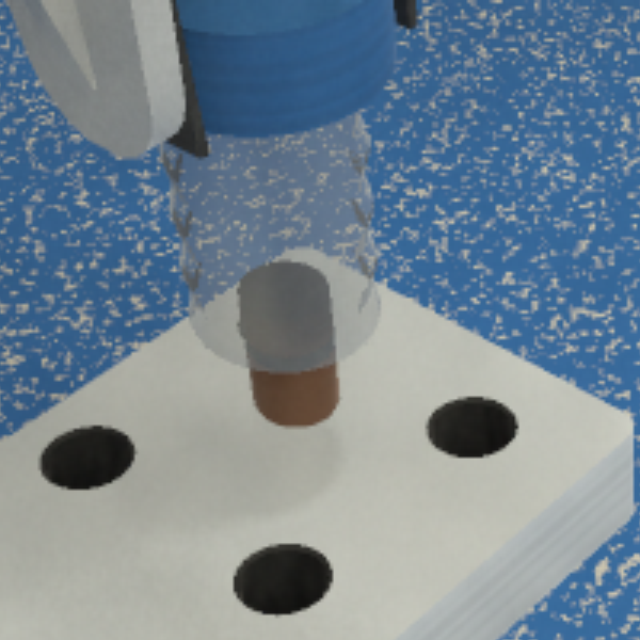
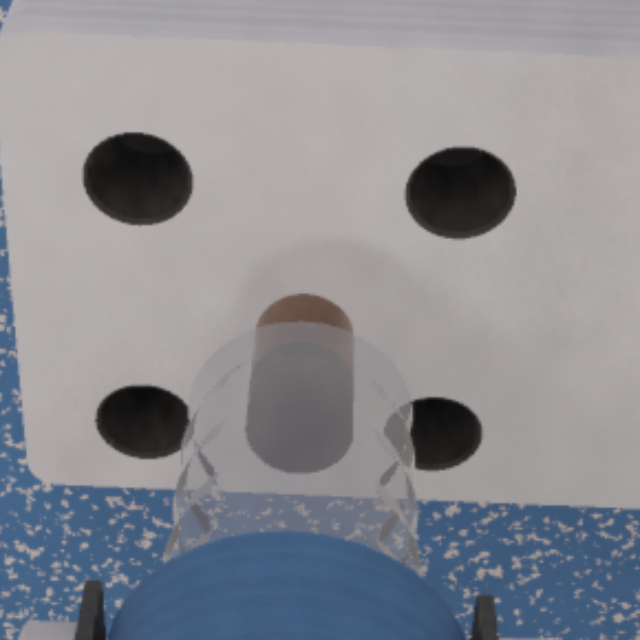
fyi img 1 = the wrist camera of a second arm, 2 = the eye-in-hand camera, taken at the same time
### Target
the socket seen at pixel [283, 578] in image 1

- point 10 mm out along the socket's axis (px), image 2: [465, 239]
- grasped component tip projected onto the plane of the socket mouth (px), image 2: [306, 270]
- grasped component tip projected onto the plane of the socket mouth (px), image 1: [311, 467]
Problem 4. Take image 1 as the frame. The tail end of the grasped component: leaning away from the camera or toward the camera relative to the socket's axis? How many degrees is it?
toward, 3 degrees
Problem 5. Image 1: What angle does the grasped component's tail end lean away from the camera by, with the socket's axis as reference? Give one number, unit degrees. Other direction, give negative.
-3
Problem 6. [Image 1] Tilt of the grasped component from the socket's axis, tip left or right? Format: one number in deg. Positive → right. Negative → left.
-3
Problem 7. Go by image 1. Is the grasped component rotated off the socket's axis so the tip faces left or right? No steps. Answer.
left
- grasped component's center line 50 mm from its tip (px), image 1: [258, 87]
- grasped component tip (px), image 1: [297, 399]
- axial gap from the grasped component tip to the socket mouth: 13 mm
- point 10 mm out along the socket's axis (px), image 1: [271, 528]
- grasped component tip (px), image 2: [304, 333]
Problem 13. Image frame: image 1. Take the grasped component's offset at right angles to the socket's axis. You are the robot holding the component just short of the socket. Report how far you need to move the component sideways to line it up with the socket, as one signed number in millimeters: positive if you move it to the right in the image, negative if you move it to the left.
-7 mm
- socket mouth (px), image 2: [460, 193]
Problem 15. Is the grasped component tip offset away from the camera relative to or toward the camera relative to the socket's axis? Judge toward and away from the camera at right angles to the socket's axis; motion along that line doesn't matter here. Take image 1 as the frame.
away
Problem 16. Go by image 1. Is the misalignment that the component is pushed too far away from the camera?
Yes
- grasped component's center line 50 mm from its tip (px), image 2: [289, 632]
